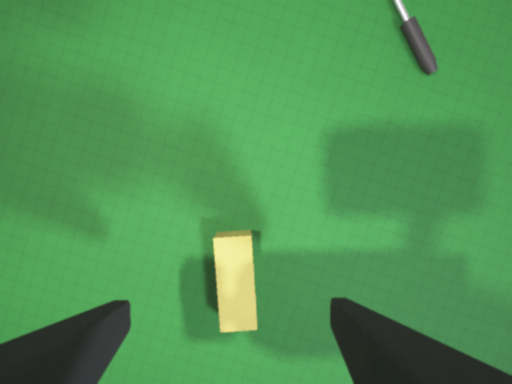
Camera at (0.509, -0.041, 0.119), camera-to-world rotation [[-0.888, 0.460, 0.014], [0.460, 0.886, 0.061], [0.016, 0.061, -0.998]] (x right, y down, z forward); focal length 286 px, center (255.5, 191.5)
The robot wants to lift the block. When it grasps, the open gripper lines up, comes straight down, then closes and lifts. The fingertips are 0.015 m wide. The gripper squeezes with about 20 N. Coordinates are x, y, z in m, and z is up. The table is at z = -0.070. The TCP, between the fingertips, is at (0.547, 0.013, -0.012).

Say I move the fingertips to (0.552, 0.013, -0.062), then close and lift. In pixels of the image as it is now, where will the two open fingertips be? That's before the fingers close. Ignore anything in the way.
(156, 279) and (302, 278)

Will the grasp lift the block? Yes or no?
Yes

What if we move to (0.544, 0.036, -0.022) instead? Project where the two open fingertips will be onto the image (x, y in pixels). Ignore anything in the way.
(166, 341) and (350, 338)

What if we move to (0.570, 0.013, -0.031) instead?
(108, 316) and (284, 314)
